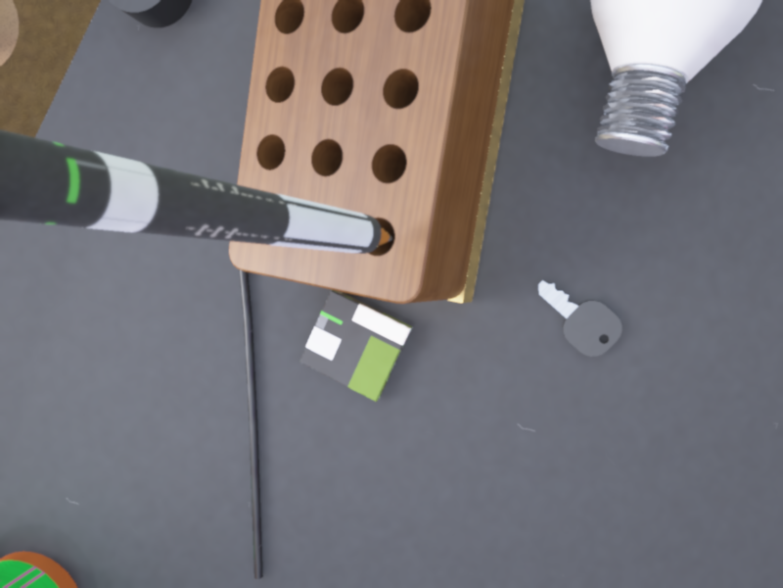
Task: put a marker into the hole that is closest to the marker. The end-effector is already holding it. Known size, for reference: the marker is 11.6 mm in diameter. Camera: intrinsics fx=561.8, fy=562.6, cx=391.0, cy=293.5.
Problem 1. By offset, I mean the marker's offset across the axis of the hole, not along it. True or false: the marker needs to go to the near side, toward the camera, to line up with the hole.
False
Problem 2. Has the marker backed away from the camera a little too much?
No
